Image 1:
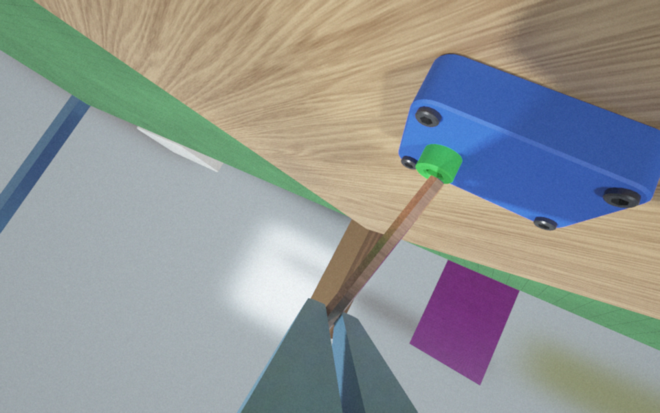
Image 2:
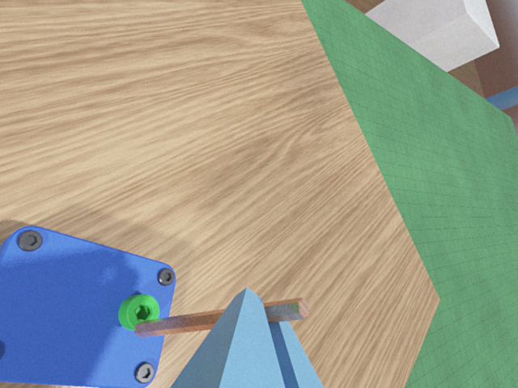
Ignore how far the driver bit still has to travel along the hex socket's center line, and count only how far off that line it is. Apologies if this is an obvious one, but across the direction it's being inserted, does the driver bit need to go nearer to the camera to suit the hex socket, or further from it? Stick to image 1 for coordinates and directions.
further
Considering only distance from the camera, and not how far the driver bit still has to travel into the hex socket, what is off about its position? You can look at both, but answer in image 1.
It is too close to the camera
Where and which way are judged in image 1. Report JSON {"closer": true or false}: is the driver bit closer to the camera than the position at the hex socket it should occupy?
{"closer": true}
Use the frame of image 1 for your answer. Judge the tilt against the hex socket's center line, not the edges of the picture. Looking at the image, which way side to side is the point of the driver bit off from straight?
Right
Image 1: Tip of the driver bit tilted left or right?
Right
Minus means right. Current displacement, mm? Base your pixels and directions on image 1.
-1.8 mm
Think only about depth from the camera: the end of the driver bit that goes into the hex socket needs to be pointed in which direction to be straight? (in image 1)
Away from the camera
